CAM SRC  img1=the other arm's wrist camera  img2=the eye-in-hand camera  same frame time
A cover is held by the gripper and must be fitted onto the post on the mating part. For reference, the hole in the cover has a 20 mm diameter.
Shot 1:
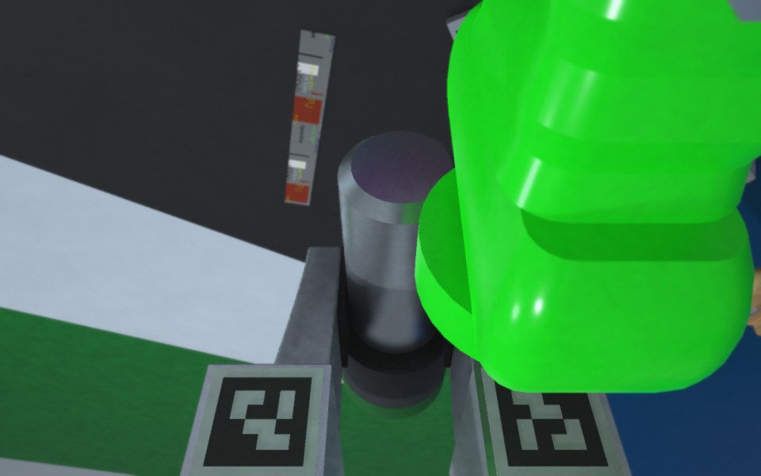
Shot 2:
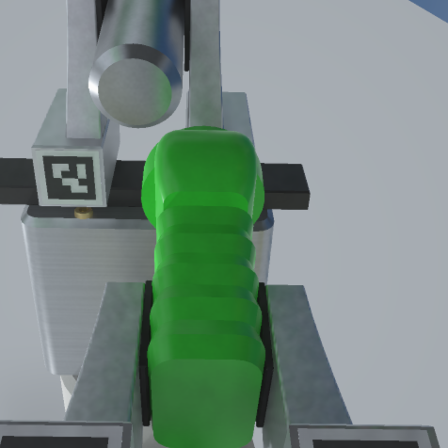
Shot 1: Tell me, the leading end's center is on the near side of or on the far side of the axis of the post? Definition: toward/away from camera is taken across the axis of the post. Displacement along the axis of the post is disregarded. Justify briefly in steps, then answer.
Shot 1: leading end at (521, 276), post at (401, 165)
Shot 2: leading end at (202, 176), post at (134, 93)
Let g be the gap along the axis, d the offset away from shot 1's camera, and s the offset to the right in shot 1
s ≈ 17.7 mm
In shot 1 it looks -12.7 mm out along the axis: 0.71 g + 0.7 d - 0.11 s = -12.7
In shot 2 it looks 14.8 mm out along the axis: 0.5 g - 0.87 d + 0.04 s = 14.8
Solving: g = 0.5 mm, d = -15.9 mm
So: Near side
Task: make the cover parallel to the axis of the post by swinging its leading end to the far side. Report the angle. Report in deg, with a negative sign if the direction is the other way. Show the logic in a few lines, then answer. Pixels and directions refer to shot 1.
Leading end at (521, 276)
30 mm back along its center line: (602, 58)
If it were straight, that would be at (602, 58)
The difference has a component of 0.0 px to the near side
At about 7.63 px/mm, that's 0.0 / 7.63 = 0.0 mm
Its tail end leans asin(0.0 / 30) = 0° that way
So: 0
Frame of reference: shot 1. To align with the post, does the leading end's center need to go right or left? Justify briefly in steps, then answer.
Leading end at (521, 276), post at (401, 165)
Gap along the axis ≈ 0.6 mm
Pushed straight on, it lands at (520, 278)
Its miss has a component of 135.2 px right
Scale that way ≈ 7.65 px/mm
Offset = 135.2 / 7.65 = 17.7 mm
So: Left
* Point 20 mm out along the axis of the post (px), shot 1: (407, 38)
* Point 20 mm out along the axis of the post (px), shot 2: (126, 151)
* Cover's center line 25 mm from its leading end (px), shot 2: (203, 255)
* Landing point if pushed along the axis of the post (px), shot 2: (202, 174)
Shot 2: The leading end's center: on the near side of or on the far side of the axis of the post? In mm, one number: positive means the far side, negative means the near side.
18.5
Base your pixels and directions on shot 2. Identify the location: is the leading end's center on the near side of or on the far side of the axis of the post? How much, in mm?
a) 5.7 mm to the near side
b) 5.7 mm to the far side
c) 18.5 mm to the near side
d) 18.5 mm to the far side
d
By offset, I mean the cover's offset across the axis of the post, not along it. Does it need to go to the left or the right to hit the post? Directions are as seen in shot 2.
left
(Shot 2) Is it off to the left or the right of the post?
right
